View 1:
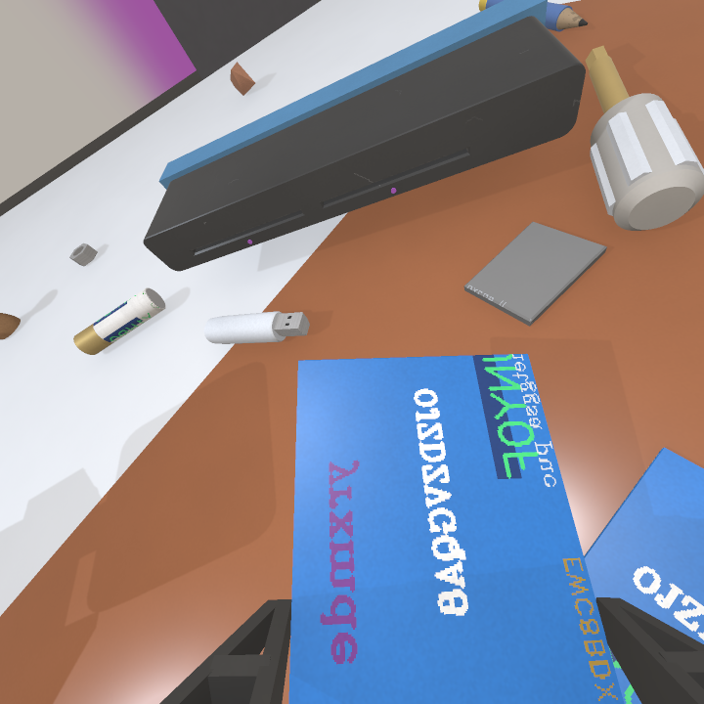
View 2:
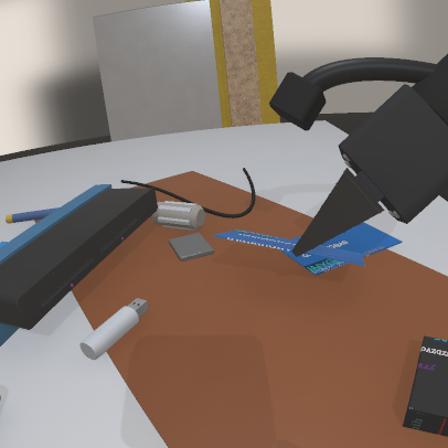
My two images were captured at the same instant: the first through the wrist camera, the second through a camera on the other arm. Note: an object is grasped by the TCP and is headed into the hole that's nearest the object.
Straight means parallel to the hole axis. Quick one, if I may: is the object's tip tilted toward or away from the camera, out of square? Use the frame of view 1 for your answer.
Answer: Toward

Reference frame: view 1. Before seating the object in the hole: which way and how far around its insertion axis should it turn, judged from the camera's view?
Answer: counterclockwise 21°

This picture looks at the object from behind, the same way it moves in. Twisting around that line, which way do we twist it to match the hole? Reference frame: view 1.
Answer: Counterclockwise.

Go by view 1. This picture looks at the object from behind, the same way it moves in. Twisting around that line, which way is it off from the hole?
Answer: Clockwise.

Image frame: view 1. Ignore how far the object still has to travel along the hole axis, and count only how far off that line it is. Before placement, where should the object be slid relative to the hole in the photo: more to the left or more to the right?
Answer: It should be slid more to the right.

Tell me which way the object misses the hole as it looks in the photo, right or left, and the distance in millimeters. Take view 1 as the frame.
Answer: Left, 0.6 millimeters

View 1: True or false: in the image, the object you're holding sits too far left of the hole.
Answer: True

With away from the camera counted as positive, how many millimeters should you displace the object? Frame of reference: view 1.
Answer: 3.3 mm
